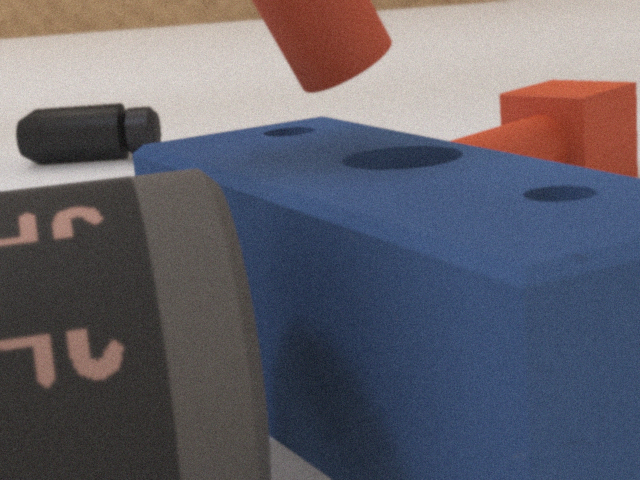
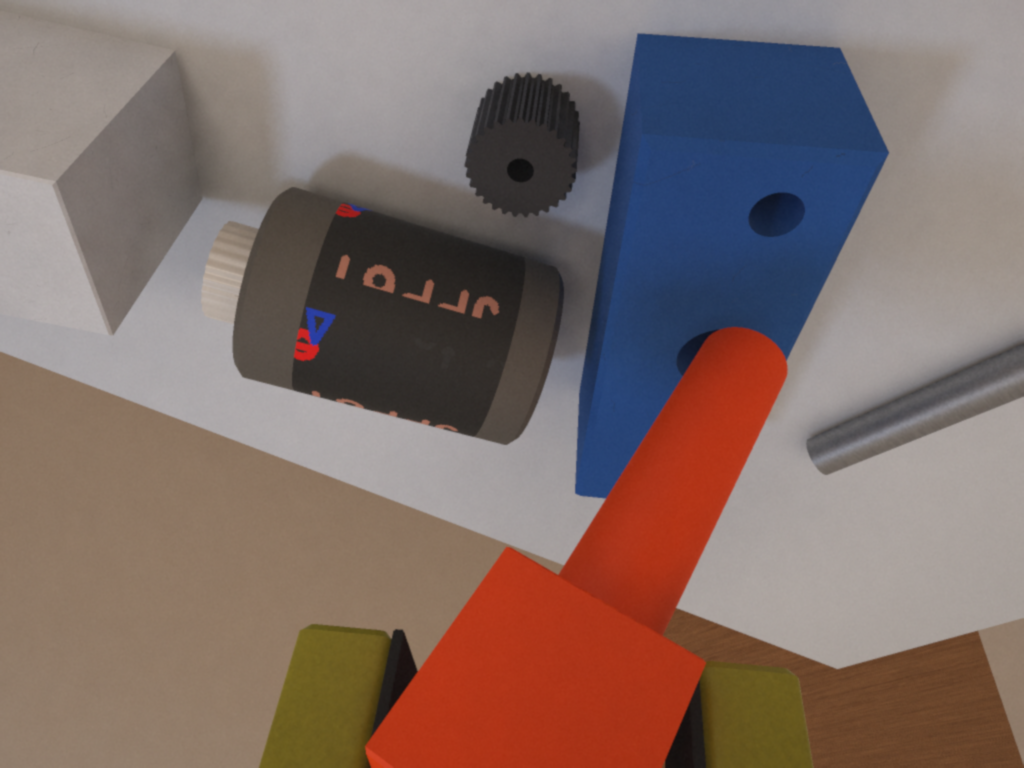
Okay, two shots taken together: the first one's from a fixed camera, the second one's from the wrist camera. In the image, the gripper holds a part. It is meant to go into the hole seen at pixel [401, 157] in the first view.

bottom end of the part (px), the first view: [347, 64]
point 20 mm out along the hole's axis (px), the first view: [394, 42]
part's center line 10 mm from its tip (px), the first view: [321, 17]
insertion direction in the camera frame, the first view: [0.08, 0.97, 0.24]
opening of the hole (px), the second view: [720, 359]
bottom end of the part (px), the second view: [743, 362]
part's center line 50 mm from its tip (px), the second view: [648, 534]
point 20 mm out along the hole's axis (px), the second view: [729, 424]
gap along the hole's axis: 15 mm
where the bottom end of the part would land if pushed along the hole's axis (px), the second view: [735, 313]
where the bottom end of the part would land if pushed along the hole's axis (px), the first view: [352, 147]

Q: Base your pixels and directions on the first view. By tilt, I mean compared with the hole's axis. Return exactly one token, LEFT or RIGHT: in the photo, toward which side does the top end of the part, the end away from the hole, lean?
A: LEFT

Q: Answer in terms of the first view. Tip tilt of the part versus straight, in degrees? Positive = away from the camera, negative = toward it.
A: +11.8°

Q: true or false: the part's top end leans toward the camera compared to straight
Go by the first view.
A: true

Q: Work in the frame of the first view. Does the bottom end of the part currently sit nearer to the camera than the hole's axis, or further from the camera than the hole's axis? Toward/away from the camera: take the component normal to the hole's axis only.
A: further

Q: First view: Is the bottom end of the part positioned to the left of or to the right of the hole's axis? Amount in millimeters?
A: left, 9 mm

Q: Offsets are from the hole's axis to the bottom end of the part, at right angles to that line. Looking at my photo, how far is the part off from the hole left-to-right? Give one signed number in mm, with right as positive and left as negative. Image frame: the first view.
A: -9 mm

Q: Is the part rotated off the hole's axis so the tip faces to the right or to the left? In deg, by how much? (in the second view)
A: right, 23.6°

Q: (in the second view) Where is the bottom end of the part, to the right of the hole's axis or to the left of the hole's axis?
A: right

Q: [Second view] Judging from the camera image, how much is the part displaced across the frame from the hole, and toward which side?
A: 5 mm toward the right
